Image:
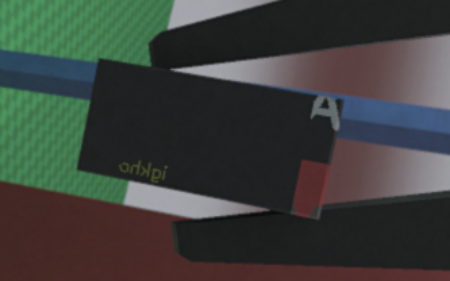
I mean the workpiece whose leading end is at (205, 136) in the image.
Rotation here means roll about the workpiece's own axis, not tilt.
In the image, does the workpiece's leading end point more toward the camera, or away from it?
Toward
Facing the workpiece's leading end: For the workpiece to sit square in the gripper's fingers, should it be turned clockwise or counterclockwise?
Counterclockwise
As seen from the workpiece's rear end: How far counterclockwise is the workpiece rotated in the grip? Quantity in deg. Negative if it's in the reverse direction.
18
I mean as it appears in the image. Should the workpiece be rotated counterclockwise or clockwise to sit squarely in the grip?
Counterclockwise
